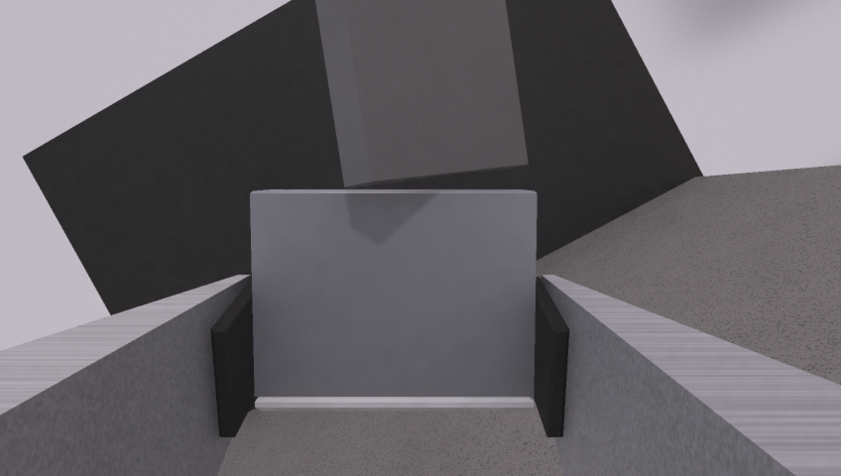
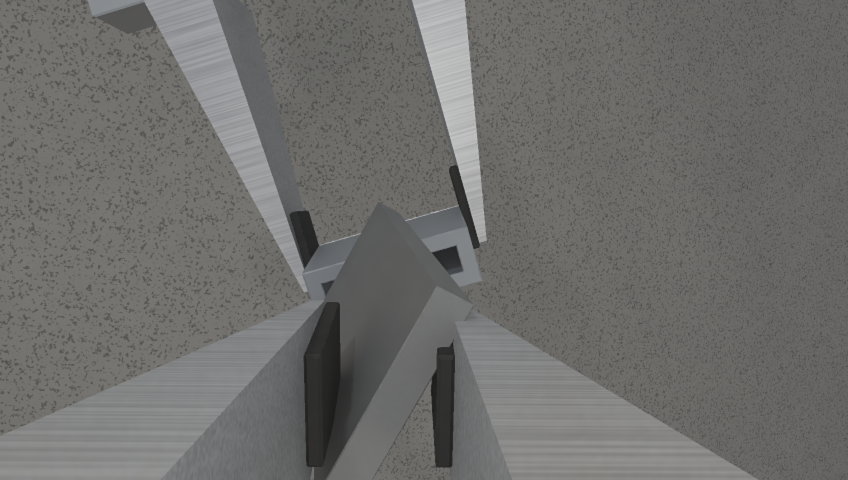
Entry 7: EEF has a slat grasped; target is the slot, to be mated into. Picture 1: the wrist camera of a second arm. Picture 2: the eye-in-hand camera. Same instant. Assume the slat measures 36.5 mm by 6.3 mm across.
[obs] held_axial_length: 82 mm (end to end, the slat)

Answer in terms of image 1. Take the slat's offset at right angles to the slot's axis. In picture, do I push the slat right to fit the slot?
No
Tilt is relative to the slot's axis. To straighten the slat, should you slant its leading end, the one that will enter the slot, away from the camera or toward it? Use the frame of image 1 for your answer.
away
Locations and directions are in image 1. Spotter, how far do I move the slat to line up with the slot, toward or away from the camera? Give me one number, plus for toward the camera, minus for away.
-6.1 mm
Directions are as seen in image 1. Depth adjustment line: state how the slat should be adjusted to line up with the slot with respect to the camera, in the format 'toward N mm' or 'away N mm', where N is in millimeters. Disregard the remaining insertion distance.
away 6.1 mm
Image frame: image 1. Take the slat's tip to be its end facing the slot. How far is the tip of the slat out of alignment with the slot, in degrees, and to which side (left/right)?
9 degrees, right
